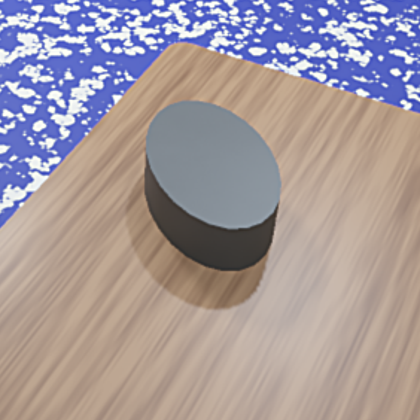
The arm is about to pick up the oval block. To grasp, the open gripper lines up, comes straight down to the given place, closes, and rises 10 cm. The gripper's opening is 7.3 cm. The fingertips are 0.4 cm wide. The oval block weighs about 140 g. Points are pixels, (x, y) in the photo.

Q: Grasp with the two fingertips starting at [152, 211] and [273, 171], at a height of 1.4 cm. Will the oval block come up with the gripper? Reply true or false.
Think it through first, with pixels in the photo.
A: Way in: clear.
The fingers overlap it by 1.6 cm from their tips.
Width at the pads: 6.5 cm
Once gripped, the pads press on it head-on.
Weight: about 140 g
Center of mass: [209, 181], 0.7 cm horizontally from the middle of where it's gripped
The pads can hold that.
Answer: true
